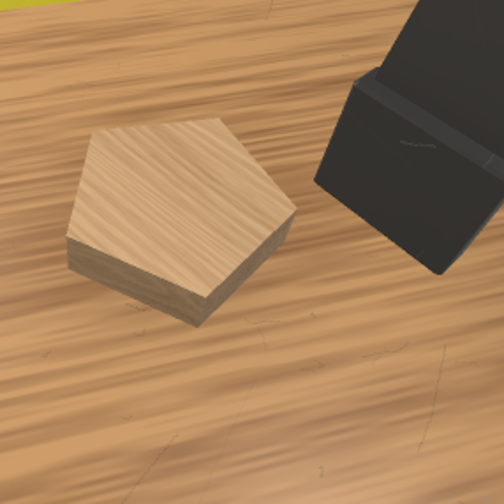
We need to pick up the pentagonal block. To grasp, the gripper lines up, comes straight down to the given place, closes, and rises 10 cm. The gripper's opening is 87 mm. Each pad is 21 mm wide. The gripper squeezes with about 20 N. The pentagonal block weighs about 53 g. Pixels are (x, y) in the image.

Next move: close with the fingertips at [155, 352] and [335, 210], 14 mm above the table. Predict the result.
It's held firmly, and lifts cleanly.
